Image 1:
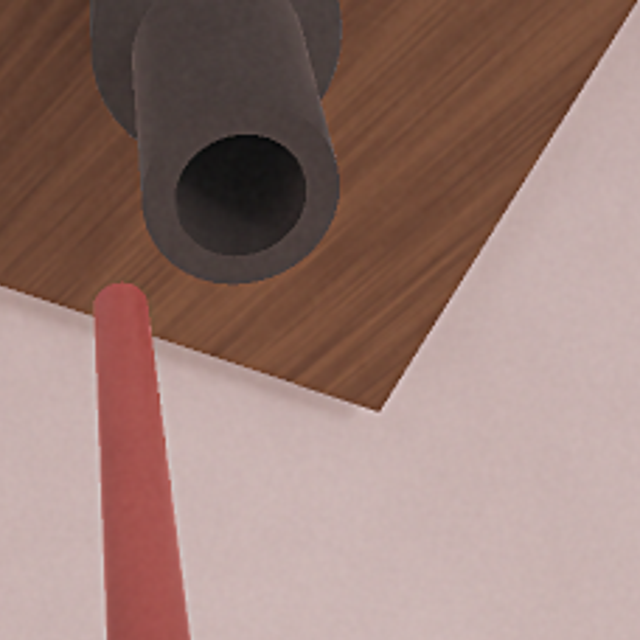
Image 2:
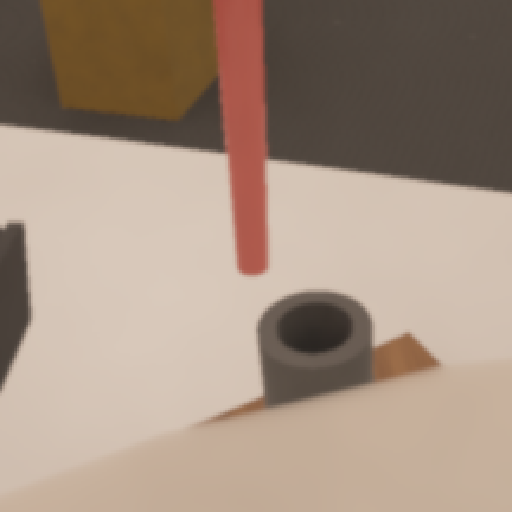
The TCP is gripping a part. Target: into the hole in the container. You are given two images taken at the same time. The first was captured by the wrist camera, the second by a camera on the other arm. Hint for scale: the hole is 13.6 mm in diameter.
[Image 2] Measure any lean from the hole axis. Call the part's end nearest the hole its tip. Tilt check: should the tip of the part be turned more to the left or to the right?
right
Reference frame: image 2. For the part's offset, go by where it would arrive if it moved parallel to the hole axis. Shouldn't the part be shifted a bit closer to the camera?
No
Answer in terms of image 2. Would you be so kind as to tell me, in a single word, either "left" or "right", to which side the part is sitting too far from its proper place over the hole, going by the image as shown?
left
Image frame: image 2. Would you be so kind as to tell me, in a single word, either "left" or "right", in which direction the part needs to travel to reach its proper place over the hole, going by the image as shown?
right
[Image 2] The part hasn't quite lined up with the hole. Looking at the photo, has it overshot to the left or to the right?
It has overshot to the left.
